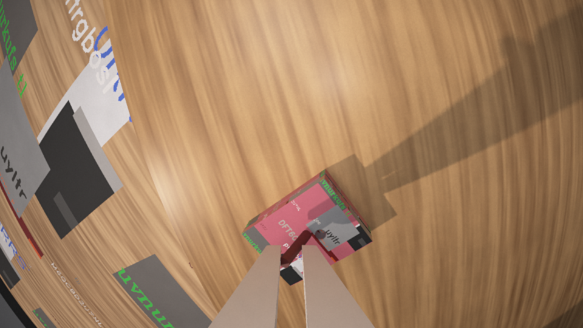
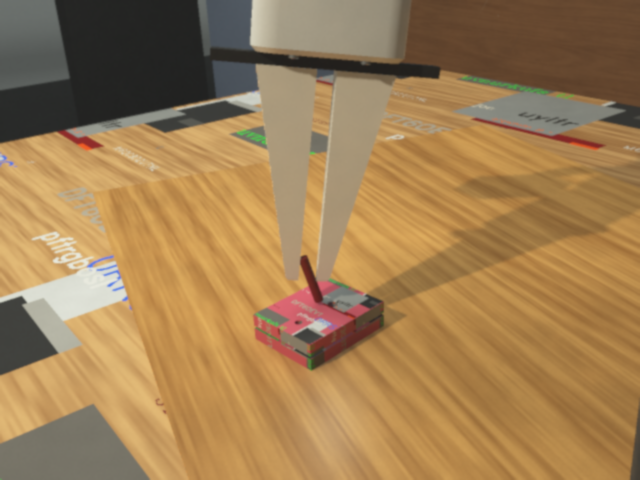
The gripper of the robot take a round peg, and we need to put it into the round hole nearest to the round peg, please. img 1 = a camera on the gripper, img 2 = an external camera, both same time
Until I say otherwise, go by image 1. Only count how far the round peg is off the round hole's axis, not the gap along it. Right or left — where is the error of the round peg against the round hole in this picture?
Left
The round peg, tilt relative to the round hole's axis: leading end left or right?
Right
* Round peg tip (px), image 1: [306, 234]
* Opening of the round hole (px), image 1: [320, 234]
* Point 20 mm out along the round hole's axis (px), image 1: [318, 257]
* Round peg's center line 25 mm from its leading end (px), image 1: [286, 260]
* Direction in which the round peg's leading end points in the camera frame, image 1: [0.41, -0.25, 0.88]
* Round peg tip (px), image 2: [319, 300]
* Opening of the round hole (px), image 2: [332, 303]
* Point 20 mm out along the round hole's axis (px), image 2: [331, 270]
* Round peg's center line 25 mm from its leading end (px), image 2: [304, 261]
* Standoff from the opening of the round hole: 2.3 mm
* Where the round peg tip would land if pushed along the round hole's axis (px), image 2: [319, 303]
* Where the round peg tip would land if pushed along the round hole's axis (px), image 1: [307, 232]
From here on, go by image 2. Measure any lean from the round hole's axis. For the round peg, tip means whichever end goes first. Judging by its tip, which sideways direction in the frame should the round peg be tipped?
Left
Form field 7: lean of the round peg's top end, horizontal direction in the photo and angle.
Left, 16°
